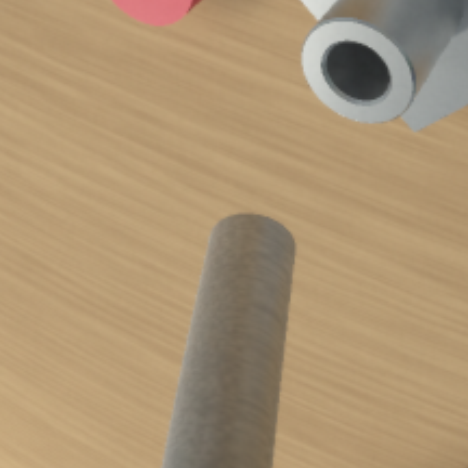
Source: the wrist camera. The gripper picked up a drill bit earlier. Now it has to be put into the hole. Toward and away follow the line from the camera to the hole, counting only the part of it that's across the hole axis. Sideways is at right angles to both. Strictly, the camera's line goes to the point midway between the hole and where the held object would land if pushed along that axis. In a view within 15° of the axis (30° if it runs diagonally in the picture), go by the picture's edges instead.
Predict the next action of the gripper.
Swing the drill bit's tail end 18° left and 11° to the far side, pivoting on its leading end. Shift the drill bit 1.6 mm left and 2.4 mm to the far side. Then push it straight in.
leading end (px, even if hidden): (253, 238)
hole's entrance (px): (356, 73)
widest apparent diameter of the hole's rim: 69 px
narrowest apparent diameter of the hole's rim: 52 px
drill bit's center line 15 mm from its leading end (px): (234, 352)
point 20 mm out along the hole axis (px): (289, 164)
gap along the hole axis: 33.5 mm
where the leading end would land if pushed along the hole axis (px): (373, 69)
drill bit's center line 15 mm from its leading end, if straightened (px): (180, 341)
